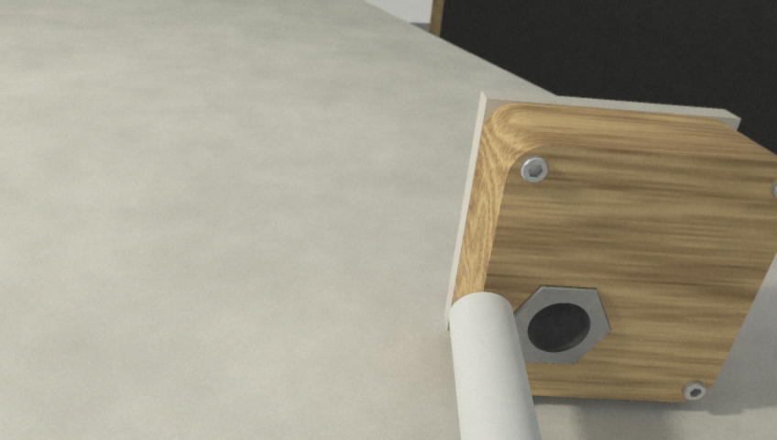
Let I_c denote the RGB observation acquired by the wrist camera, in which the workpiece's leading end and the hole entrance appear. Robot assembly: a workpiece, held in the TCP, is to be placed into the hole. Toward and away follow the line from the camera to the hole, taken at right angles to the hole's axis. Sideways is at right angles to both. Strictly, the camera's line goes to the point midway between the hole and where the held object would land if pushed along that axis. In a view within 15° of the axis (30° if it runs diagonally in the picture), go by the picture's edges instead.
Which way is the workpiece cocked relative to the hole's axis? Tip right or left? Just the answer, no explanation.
Right
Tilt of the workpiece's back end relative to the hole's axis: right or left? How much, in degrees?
Left, 5°
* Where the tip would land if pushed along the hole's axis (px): (478, 306)
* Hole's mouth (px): (558, 328)
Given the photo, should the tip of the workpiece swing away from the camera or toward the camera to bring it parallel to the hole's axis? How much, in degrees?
Away, 7°
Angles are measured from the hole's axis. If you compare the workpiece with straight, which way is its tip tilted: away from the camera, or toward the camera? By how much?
Toward the camera, 7 degrees
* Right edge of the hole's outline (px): (589, 318)
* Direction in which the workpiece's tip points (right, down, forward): [0.01, -0.60, 0.80]
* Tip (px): (480, 315)
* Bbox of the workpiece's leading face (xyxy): [448, 292, 512, 336]
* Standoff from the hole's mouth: 3.5 mm
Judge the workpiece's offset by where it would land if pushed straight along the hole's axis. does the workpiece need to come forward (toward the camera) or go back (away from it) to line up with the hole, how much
back, 14.4 mm
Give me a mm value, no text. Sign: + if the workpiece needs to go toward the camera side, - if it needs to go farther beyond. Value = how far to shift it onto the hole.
-14.4
